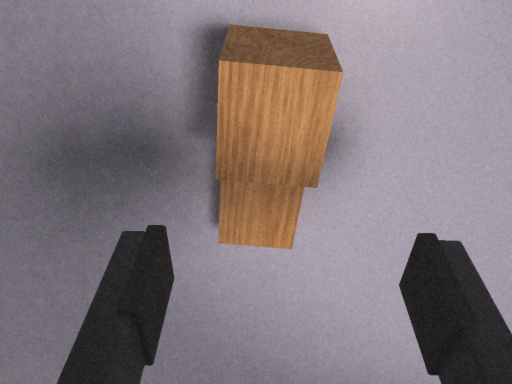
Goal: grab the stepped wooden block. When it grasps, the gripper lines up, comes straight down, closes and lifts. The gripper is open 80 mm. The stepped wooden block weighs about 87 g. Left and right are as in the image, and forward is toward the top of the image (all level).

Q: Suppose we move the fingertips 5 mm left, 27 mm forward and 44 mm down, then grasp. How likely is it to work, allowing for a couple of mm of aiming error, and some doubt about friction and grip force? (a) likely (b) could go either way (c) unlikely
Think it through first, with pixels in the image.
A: Open fingertips: [170, 121] and [376, 126]
Their height above the table: 41 mm
Way in: clear.
The fingers overlap it by 4 mm from their tips.
Width at the pads: 44 mm
Once gripped, the pads press on it head-on.
Weight: about 87 g
Center of mass: [268, 138], 20 mm horizontally from the middle of where it's gripped
The pads can hold that.
Answer: a
